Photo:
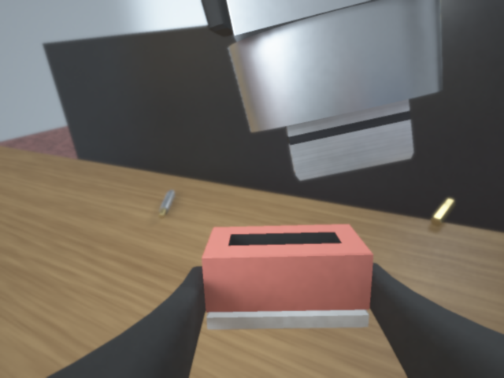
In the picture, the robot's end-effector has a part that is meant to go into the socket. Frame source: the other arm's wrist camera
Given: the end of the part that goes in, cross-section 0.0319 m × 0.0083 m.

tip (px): (350, 167)
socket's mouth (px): (283, 238)
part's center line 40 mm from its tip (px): (328, 17)
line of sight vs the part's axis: 77°
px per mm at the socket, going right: 3.4
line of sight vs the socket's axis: 66°
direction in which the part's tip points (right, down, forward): [0.22, 0.95, 0.23]
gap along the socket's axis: 20.1 mm
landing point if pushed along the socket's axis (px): (347, 231)
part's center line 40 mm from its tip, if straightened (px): (358, 13)

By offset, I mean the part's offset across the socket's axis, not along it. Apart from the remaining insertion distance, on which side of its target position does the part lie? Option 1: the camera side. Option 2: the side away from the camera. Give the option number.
2

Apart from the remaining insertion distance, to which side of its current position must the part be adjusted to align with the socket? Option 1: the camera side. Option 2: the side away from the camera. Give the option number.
1

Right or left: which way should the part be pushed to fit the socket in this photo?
It should be pushed to the left.

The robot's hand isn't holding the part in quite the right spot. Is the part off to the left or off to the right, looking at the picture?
It's off to the right.

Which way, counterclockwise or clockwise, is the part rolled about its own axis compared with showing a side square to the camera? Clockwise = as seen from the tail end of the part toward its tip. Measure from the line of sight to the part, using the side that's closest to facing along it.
counterclockwise
